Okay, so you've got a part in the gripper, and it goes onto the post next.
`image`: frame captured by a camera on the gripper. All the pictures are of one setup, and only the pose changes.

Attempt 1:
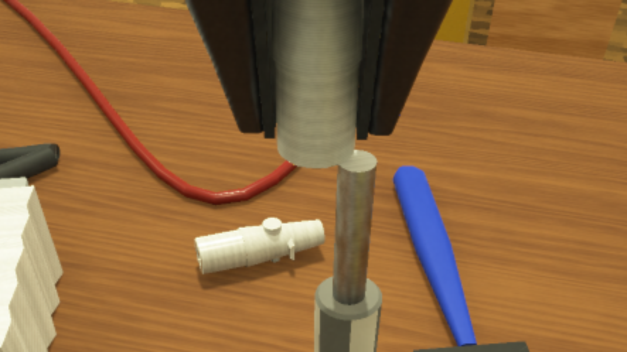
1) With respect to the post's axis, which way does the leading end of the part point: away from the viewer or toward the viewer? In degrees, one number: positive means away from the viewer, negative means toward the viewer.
0

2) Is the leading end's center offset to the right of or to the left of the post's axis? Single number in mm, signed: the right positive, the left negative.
-5.6

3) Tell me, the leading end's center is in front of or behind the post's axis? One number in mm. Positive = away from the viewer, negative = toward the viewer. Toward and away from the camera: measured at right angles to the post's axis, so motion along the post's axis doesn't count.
2.5

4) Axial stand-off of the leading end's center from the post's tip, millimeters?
0.1 mm

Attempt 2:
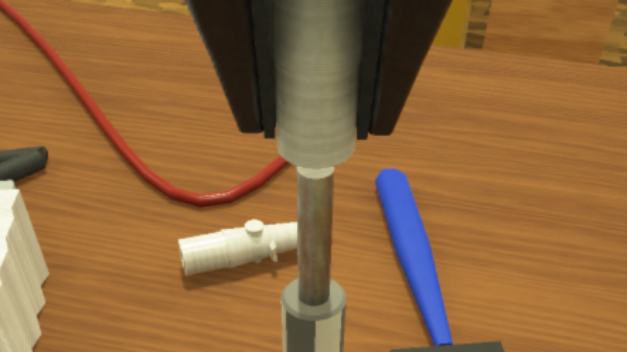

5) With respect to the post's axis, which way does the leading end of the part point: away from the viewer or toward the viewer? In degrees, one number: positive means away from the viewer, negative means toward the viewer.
0

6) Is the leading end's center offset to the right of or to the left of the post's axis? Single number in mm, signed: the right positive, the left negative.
0.0

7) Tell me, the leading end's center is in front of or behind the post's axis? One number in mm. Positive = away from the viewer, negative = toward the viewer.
0.0

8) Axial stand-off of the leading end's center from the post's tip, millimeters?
3.0 mm

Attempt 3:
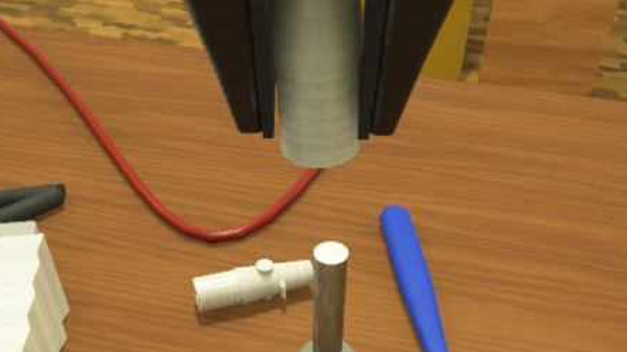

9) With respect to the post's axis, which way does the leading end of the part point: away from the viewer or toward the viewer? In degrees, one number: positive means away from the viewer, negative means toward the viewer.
0

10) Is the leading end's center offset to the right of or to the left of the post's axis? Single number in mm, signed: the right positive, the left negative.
-2.0

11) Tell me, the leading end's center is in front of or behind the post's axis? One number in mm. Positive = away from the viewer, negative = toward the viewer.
0.3

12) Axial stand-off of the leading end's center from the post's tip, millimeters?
17.6 mm

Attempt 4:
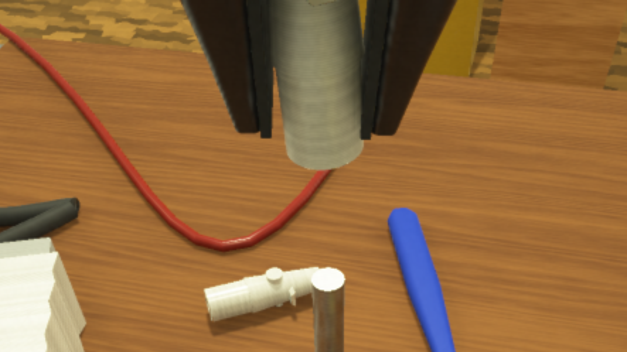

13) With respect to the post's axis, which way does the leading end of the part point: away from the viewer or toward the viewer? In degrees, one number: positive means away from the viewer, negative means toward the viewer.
1

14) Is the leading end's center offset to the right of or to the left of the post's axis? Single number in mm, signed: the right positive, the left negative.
0.0

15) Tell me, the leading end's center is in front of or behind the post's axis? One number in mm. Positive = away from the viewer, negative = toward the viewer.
1.2

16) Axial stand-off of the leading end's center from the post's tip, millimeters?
22.5 mm

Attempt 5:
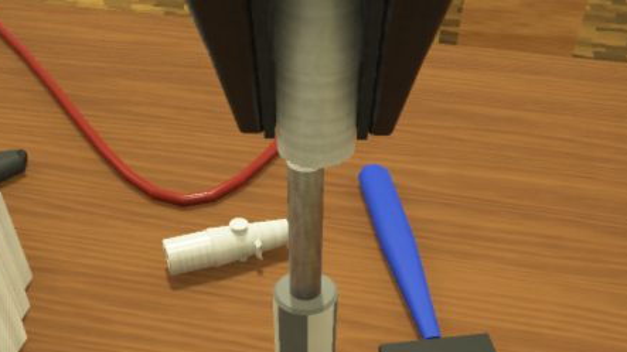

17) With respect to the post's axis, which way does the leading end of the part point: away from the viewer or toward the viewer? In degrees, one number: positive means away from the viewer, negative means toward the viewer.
0

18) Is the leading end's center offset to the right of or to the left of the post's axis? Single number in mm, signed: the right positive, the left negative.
1.4

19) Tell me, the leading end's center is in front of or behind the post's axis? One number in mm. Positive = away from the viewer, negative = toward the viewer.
-0.5

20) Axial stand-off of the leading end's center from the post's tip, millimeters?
2.4 mm

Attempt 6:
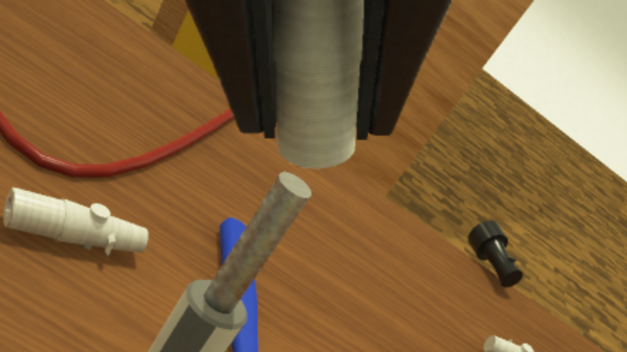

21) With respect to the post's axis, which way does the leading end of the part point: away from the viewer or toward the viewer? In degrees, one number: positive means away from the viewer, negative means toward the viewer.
15

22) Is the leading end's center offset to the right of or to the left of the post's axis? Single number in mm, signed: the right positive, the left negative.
-0.4

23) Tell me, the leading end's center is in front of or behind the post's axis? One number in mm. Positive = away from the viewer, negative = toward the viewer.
1.1

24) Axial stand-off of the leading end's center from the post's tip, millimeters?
5.5 mm

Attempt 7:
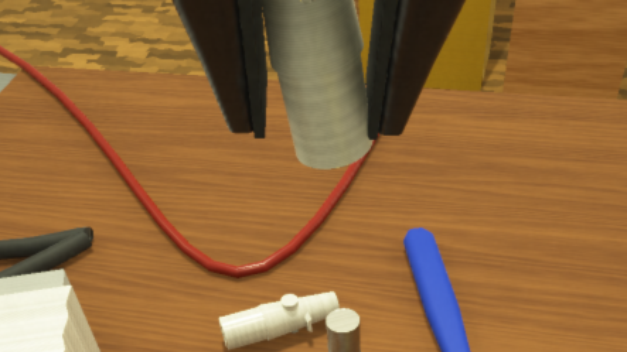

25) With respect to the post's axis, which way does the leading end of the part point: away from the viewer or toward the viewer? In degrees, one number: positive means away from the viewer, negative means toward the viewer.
0

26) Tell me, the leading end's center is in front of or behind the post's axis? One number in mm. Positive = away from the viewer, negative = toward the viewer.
8.5

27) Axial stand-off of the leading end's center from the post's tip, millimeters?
24.1 mm

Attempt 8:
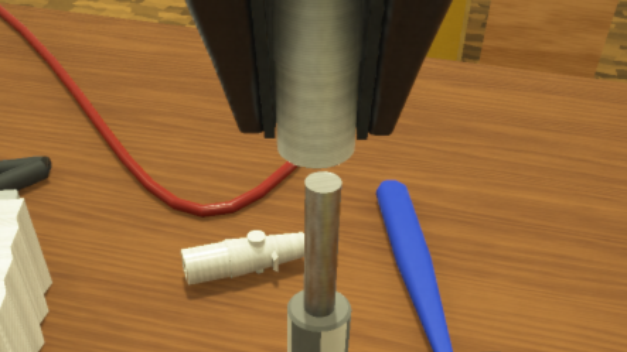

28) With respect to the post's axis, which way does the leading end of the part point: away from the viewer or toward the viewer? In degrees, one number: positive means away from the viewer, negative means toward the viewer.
1

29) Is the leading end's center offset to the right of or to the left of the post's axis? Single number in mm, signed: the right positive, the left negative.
-1.1

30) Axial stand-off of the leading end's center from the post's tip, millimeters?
5.3 mm
